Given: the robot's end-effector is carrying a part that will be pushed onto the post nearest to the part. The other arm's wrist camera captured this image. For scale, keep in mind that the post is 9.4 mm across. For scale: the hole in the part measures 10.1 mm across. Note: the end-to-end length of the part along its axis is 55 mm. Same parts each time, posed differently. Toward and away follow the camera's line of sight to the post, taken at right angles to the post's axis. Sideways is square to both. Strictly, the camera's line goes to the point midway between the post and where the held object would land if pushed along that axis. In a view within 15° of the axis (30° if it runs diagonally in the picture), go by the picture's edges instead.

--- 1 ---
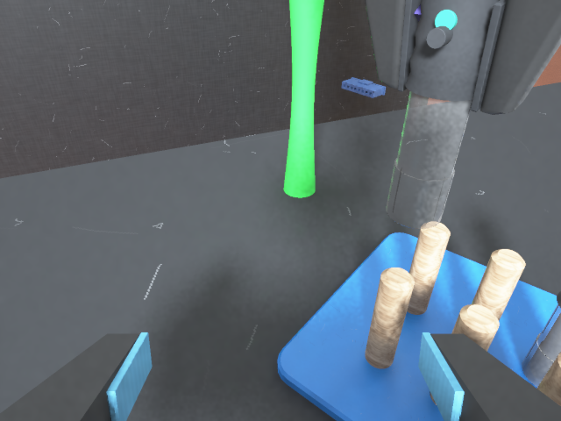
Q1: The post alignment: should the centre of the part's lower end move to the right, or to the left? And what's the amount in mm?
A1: 0.0 mm
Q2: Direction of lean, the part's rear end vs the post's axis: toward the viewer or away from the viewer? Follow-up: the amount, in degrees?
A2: 0°
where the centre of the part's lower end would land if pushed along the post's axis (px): (398, 275)

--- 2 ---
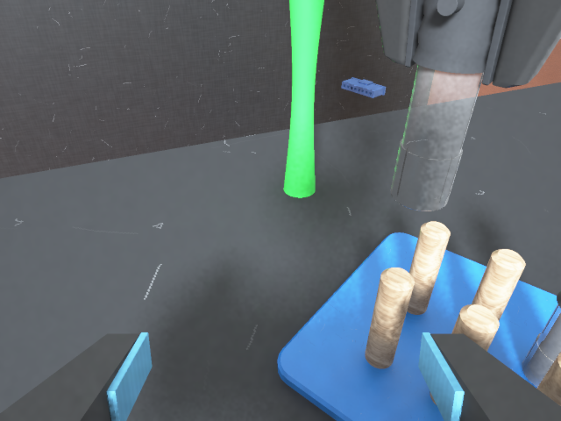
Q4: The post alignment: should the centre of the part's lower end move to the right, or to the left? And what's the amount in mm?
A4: left, 0.3 mm
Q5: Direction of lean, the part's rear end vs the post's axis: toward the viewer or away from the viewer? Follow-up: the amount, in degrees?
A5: 0°
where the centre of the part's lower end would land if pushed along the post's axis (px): (399, 275)

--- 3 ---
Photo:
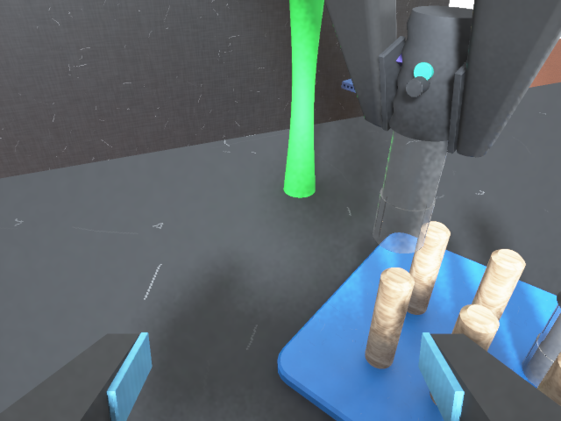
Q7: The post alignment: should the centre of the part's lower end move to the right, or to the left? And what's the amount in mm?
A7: right, 2.3 mm
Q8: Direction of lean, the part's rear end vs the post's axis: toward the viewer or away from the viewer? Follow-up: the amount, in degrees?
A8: 0°
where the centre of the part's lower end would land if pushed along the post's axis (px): (390, 270)
